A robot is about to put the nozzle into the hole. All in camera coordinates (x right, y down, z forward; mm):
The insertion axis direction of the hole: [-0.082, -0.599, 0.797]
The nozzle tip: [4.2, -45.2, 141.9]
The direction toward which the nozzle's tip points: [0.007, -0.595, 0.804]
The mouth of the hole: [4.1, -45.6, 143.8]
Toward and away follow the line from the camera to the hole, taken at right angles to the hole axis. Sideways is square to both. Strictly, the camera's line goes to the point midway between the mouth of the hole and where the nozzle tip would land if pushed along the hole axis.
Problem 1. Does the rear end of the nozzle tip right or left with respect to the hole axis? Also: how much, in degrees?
left, 5°
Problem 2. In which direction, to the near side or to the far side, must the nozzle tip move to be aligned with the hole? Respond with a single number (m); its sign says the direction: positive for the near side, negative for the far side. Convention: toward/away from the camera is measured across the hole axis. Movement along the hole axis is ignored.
-0.001
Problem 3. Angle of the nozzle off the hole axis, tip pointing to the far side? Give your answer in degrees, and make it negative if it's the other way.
2
